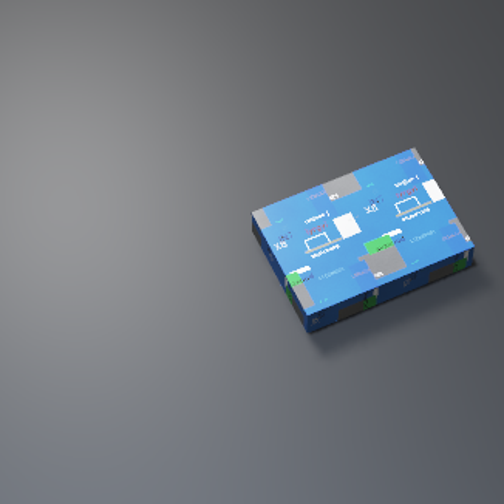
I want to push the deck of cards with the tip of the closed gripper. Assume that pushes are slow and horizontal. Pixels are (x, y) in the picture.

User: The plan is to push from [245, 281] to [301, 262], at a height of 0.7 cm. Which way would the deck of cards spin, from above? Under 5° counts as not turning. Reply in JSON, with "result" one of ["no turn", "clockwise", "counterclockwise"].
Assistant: {"result": "no turn"}
